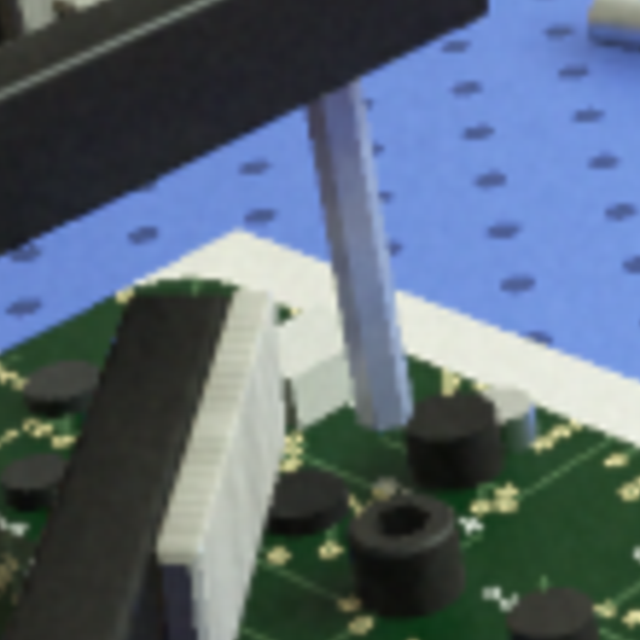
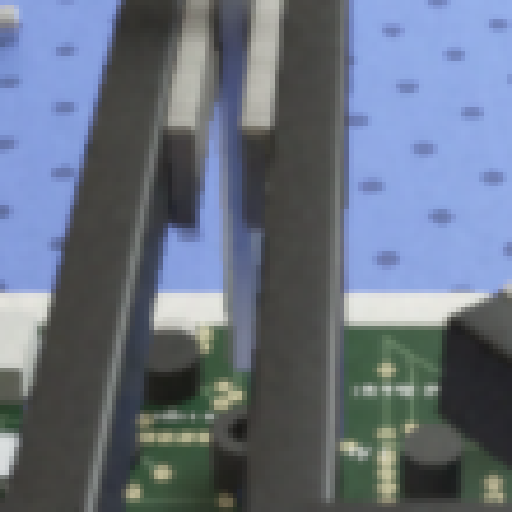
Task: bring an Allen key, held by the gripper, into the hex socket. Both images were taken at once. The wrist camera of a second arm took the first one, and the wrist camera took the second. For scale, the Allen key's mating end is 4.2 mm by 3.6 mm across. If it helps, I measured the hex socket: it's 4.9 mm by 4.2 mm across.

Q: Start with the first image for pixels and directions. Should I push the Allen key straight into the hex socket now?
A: Yes. It's lined up and straight, so slide it straight in.
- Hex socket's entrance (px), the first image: (400, 521)
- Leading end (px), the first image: (386, 419)
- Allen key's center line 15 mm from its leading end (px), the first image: (356, 238)
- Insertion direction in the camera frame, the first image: [0.08, 0.87, 0.49]
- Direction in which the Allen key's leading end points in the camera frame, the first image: [0.08, 0.87, 0.49]
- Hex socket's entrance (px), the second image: (248, 429)
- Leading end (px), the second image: (247, 361)
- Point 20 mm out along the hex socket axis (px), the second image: (242, 272)
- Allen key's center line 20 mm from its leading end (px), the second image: (241, 197)
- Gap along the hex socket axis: 8.8 mm
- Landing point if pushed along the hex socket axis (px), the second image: (249, 428)
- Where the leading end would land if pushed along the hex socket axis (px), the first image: (402, 520)
